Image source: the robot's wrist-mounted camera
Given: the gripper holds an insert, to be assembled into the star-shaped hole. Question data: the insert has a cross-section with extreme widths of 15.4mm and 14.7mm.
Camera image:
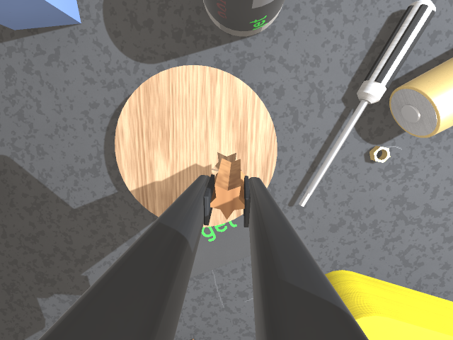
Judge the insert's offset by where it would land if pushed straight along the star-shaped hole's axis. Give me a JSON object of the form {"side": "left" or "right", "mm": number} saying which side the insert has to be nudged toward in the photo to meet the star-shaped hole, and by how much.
{"side": "left", "mm": 2.7}
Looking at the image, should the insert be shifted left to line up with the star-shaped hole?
Yes
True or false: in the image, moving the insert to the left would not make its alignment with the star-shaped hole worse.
True
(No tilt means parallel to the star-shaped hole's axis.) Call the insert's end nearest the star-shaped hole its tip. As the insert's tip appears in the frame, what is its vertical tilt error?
Tip tilted up
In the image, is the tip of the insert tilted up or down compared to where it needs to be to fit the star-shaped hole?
up
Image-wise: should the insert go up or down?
Down
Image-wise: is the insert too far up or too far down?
Too far up
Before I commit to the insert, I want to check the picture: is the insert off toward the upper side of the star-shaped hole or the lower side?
It's off toward the upper side in the picture.
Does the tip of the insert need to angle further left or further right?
Further left
